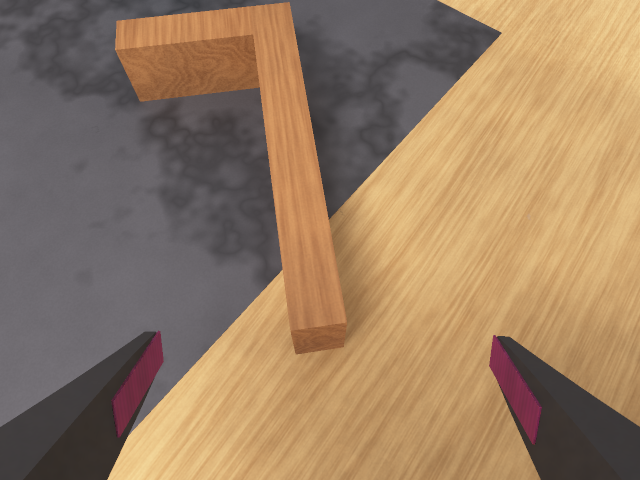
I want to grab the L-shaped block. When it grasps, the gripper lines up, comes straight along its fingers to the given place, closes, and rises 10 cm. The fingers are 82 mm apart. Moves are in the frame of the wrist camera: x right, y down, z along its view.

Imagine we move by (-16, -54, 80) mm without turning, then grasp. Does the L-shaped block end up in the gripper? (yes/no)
yes
